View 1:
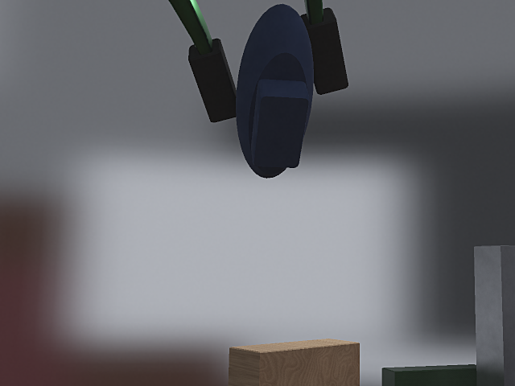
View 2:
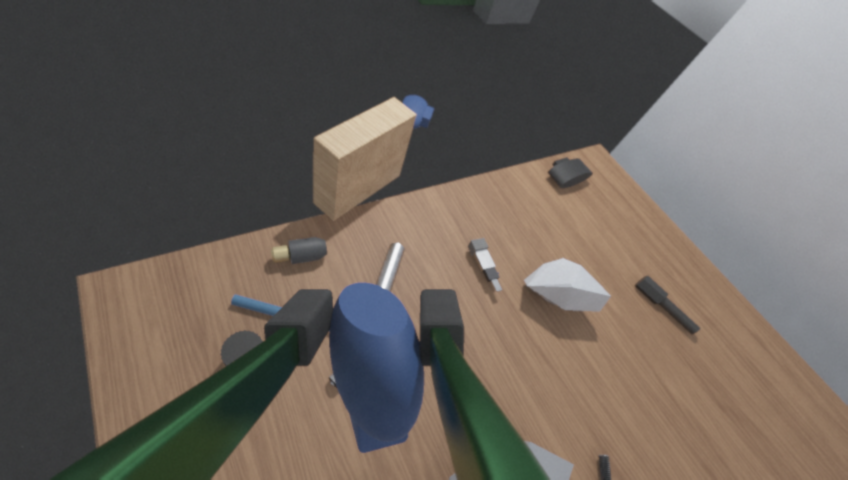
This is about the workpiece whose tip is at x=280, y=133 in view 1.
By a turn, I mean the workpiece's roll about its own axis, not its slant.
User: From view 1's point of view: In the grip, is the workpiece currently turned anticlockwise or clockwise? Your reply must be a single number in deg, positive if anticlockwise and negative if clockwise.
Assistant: -20
